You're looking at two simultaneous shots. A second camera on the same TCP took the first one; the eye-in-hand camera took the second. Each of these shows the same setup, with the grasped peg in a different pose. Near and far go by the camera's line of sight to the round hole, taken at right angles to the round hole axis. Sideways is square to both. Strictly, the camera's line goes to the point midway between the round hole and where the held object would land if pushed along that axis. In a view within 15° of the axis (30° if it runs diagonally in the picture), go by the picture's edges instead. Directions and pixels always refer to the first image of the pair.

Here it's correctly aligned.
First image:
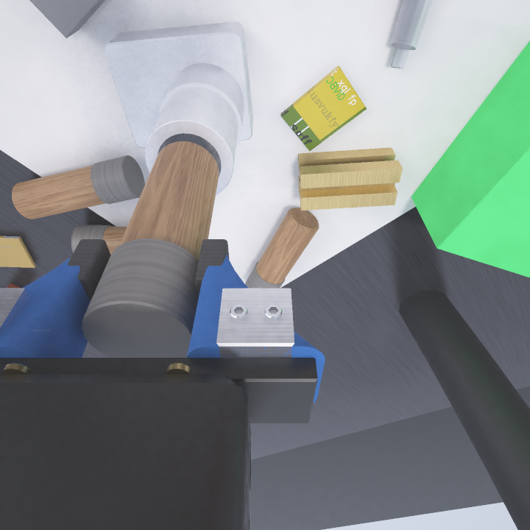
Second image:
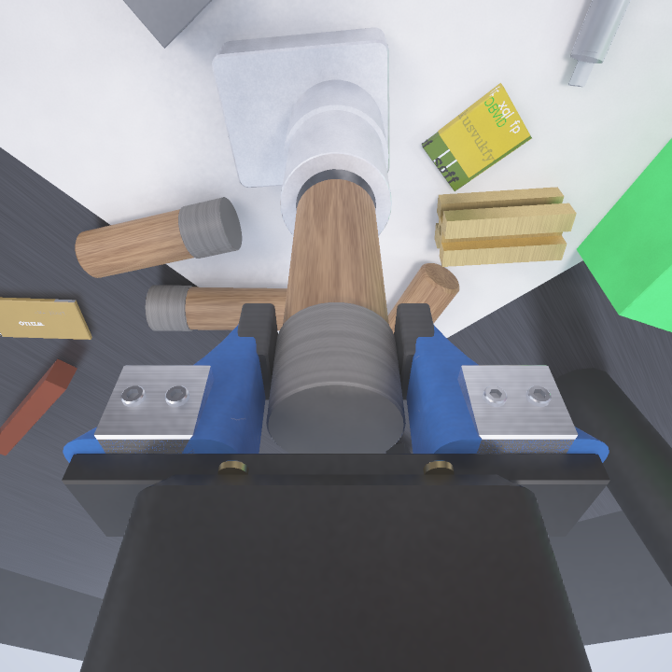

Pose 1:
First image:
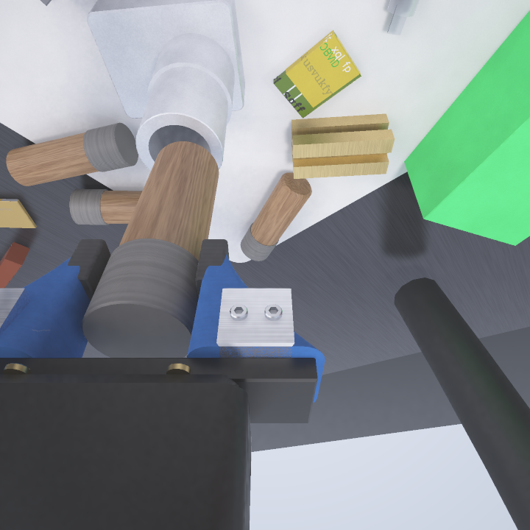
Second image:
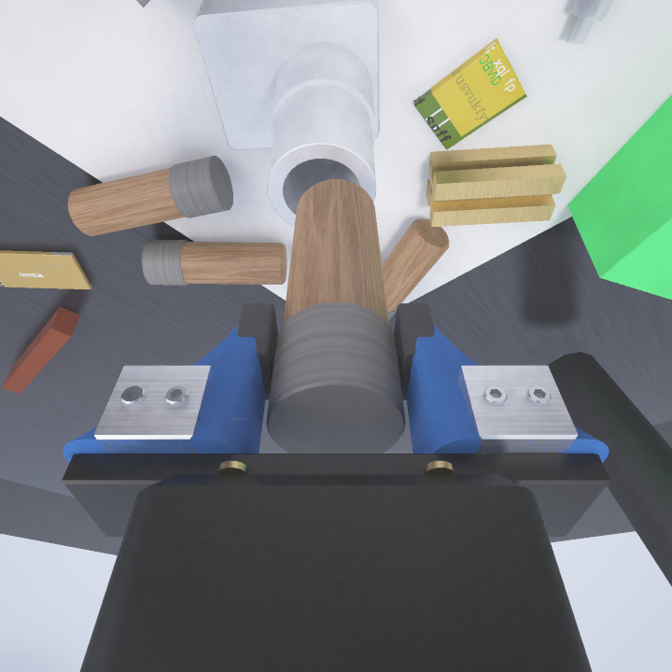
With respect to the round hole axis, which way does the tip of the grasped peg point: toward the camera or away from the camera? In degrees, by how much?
Away, 9.5°

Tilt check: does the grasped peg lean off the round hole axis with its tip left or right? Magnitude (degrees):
Right, 3.2°
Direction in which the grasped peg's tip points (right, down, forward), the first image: [0.00, -0.70, 0.72]

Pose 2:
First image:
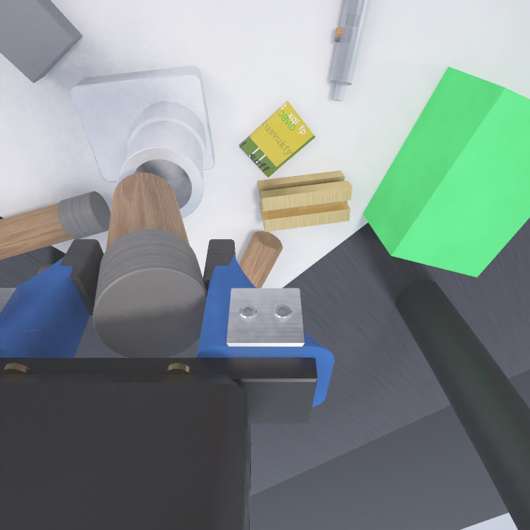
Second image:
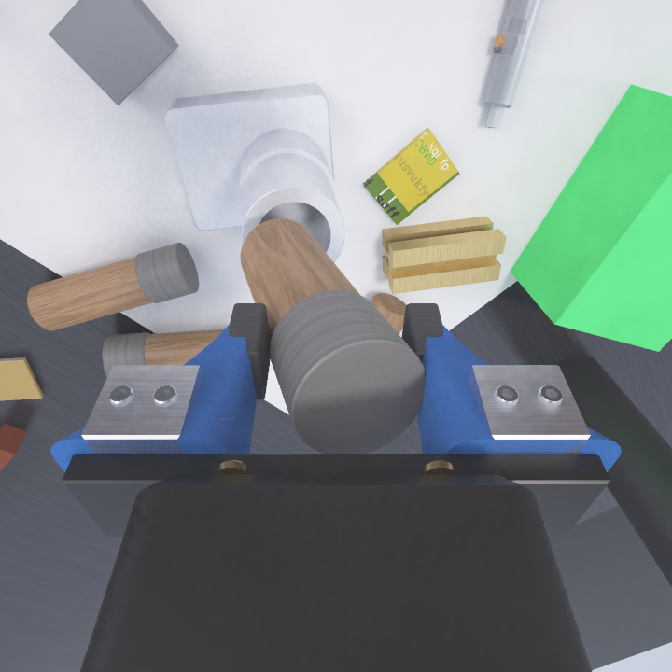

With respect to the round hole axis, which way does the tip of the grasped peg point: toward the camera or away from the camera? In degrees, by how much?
Away, 10.2°

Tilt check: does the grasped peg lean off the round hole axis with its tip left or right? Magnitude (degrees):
Left, 6.2°
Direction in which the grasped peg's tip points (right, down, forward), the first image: [-0.29, -0.48, 0.82]

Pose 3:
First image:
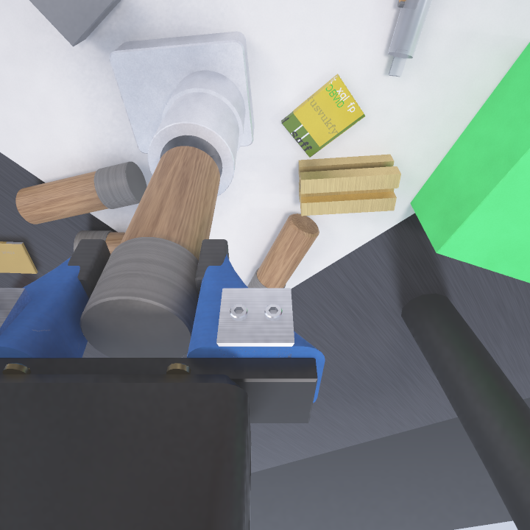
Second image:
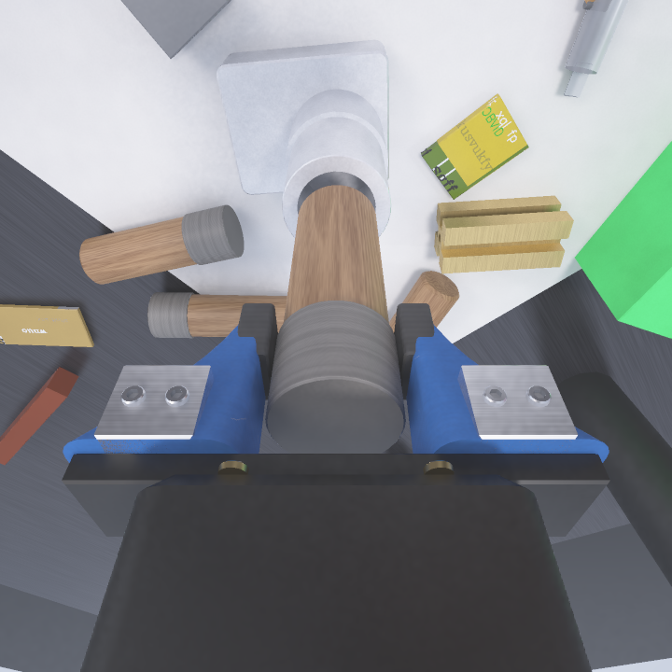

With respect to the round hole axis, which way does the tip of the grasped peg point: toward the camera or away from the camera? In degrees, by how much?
Away, 0.1°

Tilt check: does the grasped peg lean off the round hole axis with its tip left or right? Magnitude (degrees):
Right, 0.2°
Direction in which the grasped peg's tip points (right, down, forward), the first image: [0.01, -0.67, 0.74]
